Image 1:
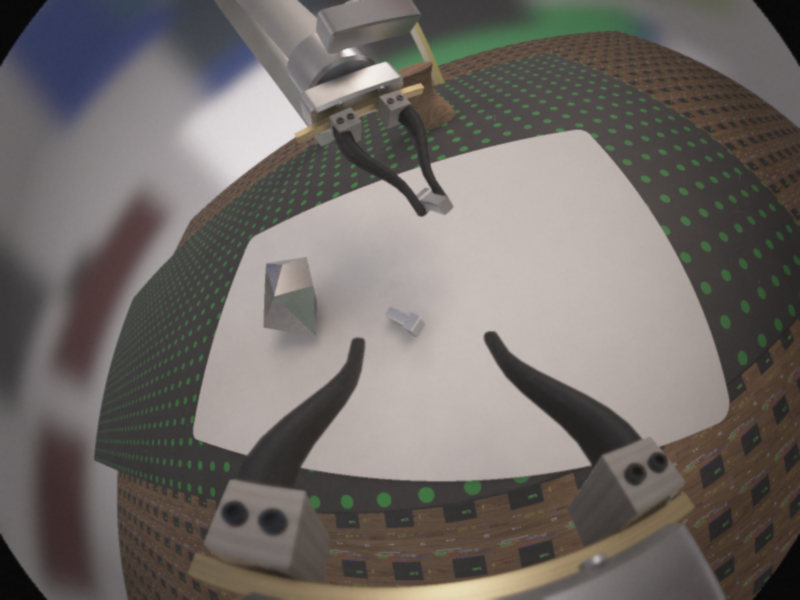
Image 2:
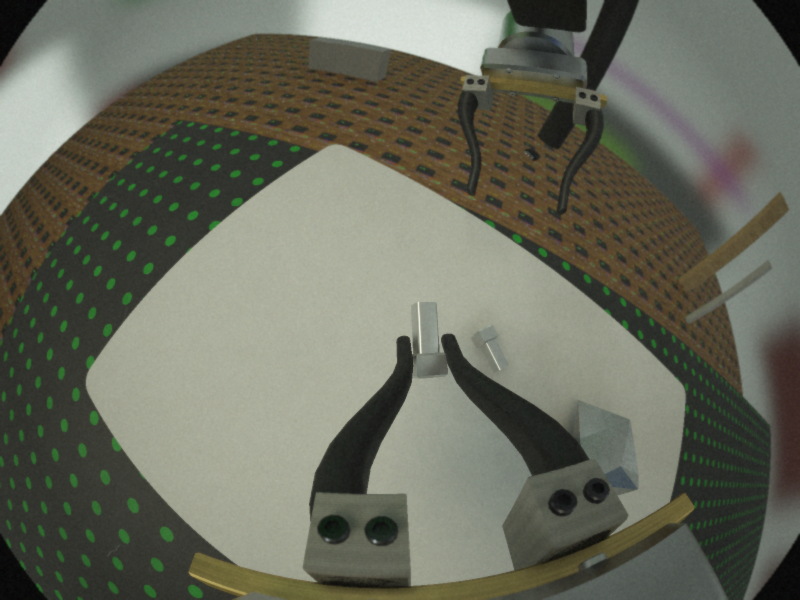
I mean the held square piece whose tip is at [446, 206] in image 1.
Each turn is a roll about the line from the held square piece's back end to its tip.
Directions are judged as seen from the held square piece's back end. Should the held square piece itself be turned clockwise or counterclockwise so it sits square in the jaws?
counterclockwise

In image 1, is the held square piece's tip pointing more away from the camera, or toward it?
toward
